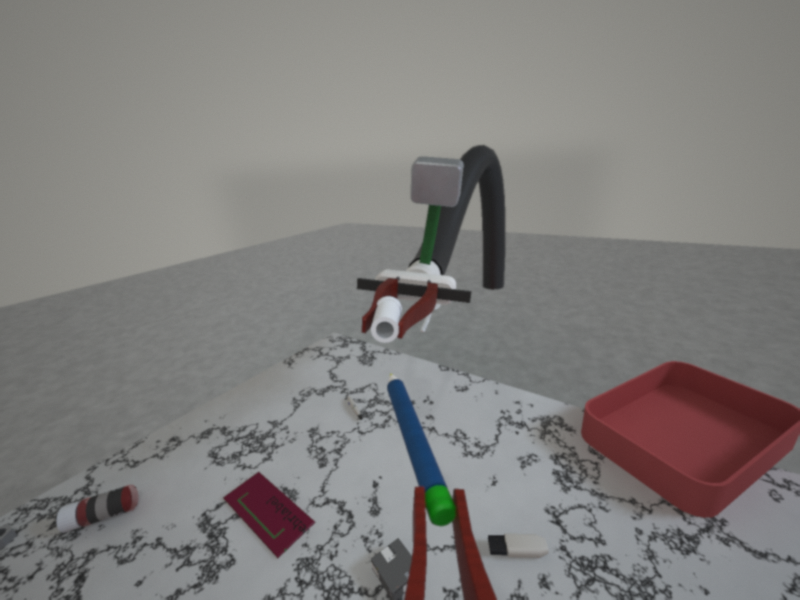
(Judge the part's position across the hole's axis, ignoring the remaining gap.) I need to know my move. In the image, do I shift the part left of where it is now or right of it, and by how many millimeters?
Left of it, 8 mm
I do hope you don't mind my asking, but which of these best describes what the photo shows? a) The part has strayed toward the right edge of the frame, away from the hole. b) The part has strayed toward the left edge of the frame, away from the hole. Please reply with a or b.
a
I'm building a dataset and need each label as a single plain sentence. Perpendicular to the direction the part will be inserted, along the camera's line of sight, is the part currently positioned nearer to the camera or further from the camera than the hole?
It is positioned further from the camera.
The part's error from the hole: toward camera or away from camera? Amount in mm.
Away from camera, 5 mm.
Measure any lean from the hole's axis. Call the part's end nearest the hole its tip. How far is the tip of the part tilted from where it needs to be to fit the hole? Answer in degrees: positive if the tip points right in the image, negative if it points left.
-13.6°
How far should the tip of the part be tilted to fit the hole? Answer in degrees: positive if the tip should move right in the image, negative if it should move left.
+13.6°
